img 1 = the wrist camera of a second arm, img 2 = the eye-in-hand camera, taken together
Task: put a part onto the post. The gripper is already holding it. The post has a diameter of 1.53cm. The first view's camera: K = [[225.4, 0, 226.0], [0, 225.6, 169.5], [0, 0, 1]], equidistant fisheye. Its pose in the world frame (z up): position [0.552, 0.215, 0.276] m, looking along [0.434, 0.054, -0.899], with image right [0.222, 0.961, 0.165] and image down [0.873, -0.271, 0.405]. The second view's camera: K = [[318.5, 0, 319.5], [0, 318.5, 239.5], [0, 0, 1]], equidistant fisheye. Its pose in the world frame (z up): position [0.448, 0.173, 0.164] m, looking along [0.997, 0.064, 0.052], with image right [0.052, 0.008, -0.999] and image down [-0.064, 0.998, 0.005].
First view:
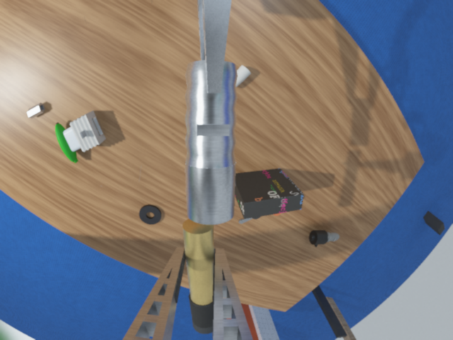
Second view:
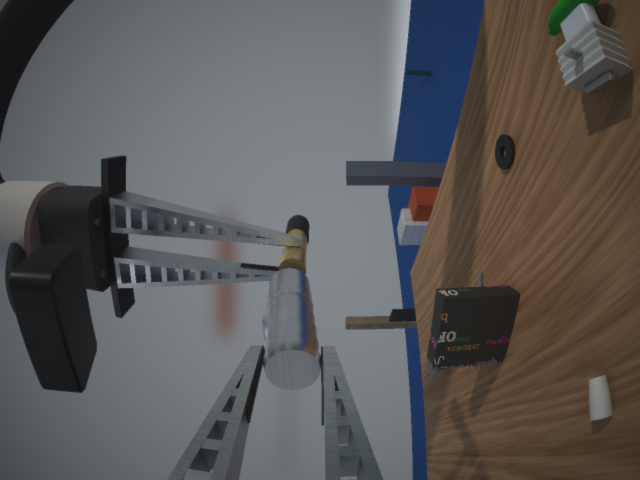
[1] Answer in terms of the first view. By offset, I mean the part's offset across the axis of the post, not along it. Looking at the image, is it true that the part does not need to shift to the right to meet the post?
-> Yes
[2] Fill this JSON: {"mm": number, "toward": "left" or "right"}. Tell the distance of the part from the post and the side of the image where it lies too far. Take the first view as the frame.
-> {"mm": 6.2, "toward": "right"}
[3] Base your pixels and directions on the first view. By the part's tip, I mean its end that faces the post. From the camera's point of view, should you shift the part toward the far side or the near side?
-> The far side
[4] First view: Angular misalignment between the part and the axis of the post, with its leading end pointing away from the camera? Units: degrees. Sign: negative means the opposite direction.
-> -4.3
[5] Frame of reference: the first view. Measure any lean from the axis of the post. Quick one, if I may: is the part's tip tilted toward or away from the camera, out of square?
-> Toward
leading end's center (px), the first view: x=210, y=213
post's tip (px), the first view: x=198, y=224
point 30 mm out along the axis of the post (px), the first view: x=195, y=166
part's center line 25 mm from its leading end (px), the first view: x=210, y=161
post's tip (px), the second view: x=292, y=271
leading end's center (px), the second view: x=289, y=286
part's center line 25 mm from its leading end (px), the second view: x=290, y=311
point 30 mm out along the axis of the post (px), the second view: x=288, y=297
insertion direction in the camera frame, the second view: [-0.03, -0.32, 0.95]
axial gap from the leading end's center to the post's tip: 6.9 mm
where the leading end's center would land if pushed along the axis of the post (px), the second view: x=290, y=281
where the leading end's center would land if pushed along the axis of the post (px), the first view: x=210, y=225
